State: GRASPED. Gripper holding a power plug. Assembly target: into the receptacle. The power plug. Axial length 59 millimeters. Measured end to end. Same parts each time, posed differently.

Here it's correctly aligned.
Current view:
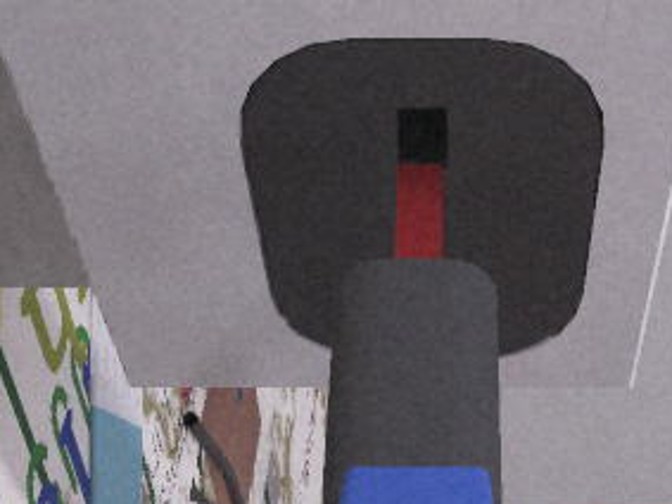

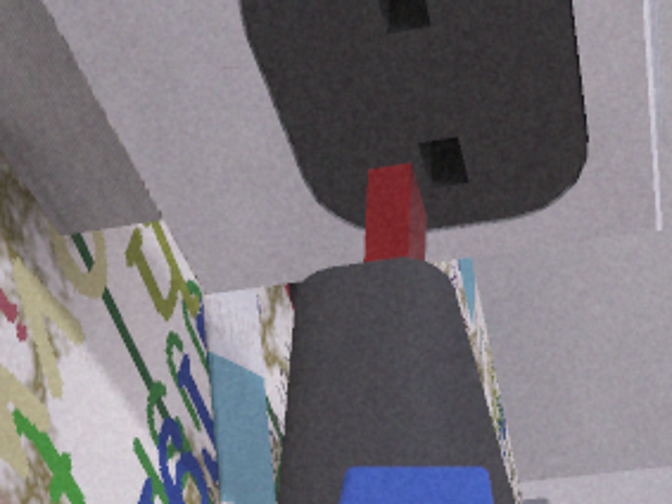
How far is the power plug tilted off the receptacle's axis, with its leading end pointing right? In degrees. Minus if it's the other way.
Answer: 0

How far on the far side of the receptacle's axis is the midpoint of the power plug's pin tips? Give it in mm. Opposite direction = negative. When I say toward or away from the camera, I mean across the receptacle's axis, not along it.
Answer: -0.2

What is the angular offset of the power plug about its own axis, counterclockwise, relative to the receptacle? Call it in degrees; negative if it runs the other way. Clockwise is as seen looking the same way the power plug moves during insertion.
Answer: 0

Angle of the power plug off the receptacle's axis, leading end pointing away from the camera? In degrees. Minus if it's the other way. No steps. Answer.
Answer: 0

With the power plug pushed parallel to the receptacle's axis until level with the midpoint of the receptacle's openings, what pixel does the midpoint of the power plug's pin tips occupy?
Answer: [426, 86]

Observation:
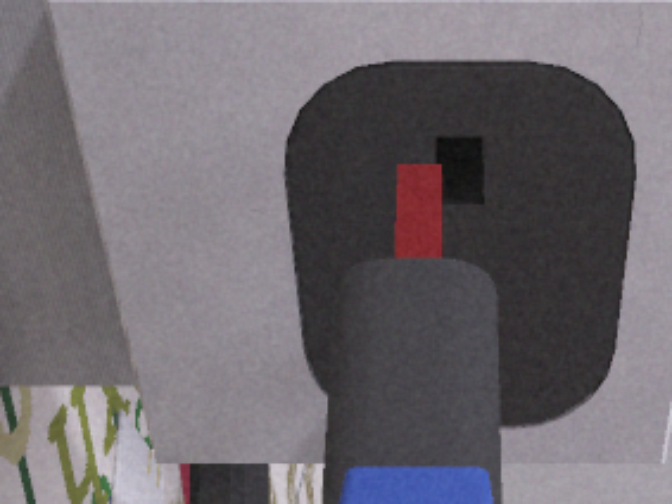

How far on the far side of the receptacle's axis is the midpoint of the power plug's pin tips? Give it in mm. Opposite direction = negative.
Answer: -2.8

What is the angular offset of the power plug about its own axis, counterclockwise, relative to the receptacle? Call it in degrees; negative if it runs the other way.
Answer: 0

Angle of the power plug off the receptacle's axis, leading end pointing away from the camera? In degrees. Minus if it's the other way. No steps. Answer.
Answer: -15

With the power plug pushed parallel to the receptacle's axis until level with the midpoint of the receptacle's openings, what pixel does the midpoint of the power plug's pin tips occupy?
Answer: [424, 244]

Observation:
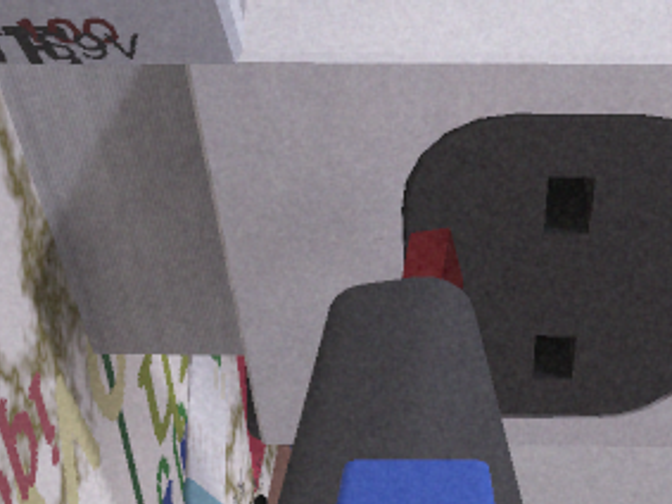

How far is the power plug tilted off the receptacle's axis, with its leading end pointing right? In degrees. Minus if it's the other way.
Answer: 4

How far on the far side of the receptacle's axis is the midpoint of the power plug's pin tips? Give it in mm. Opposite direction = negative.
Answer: -0.9

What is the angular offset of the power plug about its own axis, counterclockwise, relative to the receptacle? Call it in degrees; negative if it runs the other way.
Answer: 13

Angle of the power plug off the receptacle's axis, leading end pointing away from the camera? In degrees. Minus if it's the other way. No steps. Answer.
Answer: 7

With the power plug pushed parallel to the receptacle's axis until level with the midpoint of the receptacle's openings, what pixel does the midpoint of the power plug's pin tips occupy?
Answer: [461, 285]

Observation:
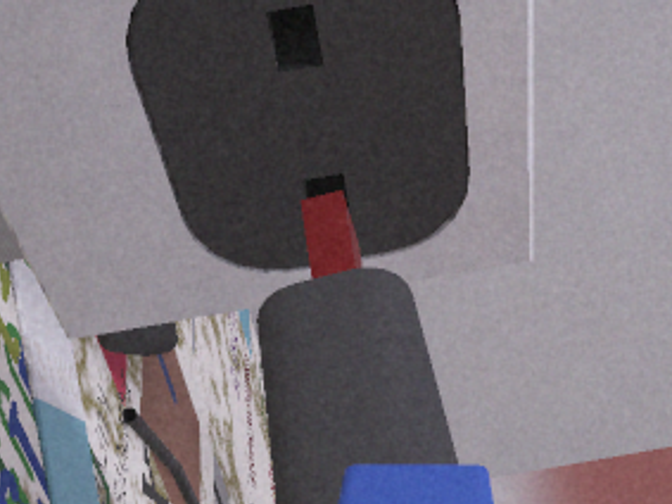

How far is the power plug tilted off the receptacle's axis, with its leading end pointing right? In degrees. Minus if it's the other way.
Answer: 0

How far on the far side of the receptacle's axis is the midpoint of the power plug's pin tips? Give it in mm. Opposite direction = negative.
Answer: 1.5

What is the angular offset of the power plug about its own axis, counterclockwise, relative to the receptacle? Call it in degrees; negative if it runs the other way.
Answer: 6

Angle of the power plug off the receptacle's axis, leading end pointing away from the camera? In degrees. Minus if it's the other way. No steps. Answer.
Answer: 3

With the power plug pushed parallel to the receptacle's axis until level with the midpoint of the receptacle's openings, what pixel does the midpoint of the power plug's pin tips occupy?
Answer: [327, 134]

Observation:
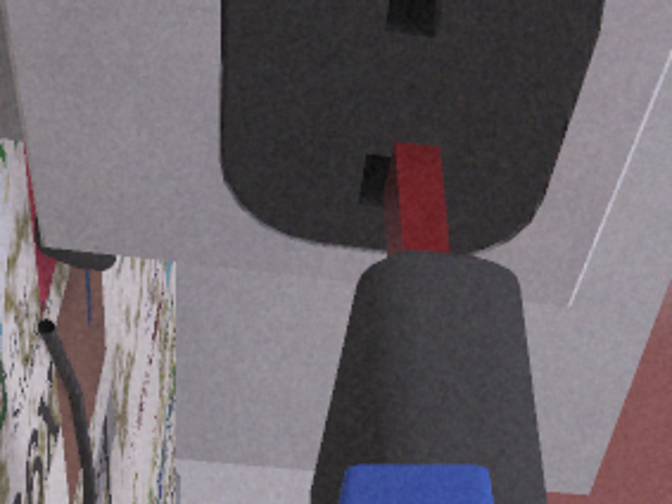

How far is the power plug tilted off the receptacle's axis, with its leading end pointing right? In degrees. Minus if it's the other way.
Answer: -4

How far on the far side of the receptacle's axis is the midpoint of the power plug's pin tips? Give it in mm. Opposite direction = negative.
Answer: 6.0

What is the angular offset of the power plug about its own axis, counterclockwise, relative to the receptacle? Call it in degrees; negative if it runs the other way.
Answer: -2

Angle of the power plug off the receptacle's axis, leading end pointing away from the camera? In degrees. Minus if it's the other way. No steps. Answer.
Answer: -3

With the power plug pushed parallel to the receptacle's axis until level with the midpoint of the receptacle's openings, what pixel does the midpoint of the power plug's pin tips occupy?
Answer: [391, 146]

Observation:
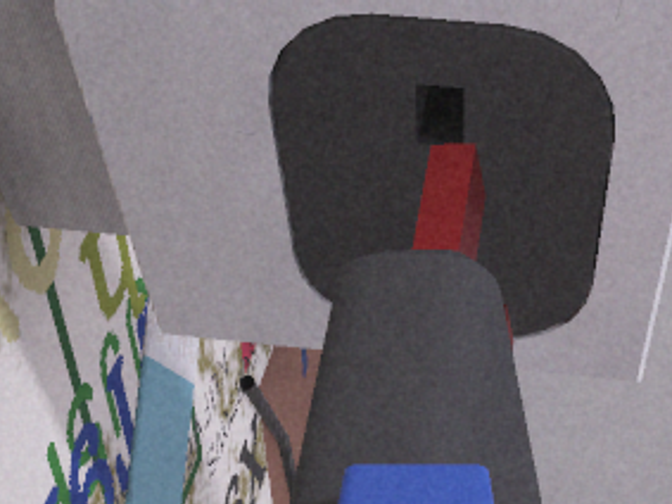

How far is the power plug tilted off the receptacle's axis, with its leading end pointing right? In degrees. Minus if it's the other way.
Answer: 0

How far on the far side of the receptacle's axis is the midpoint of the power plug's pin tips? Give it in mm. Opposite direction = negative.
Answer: -6.3

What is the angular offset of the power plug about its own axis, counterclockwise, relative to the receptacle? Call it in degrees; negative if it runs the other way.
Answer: 9

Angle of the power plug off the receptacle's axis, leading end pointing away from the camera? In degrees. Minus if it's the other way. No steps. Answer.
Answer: -4

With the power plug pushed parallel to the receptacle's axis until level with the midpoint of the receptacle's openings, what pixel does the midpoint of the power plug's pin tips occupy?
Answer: [491, 163]

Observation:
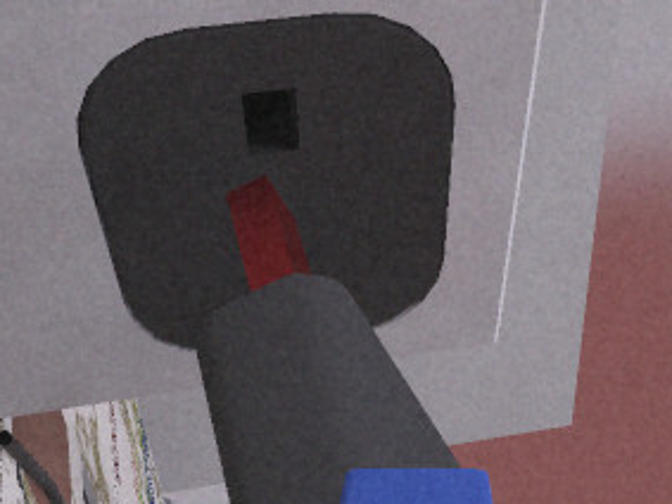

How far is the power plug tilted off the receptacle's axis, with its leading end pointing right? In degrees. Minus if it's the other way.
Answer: -2

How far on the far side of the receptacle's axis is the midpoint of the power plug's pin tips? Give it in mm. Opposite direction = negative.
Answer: 1.6

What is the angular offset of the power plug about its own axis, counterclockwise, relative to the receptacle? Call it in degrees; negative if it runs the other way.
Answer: 21

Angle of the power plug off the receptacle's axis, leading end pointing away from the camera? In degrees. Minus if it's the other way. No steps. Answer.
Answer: 1

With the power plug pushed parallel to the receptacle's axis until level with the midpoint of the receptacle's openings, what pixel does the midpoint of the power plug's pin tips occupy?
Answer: [295, 218]
